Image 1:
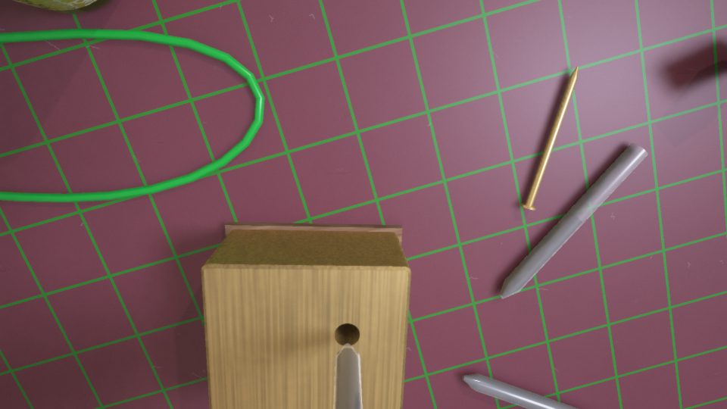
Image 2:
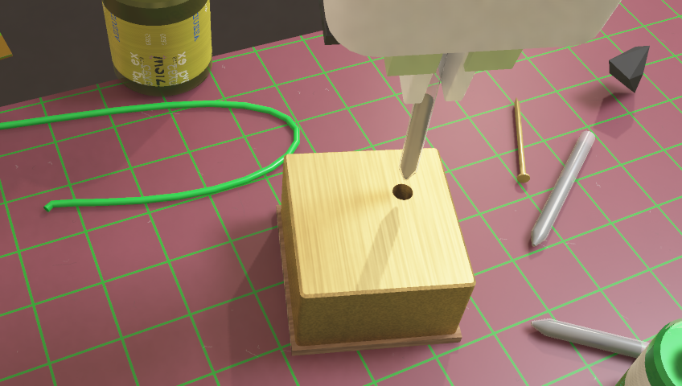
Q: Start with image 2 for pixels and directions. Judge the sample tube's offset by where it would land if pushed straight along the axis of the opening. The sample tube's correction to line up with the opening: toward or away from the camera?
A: Toward
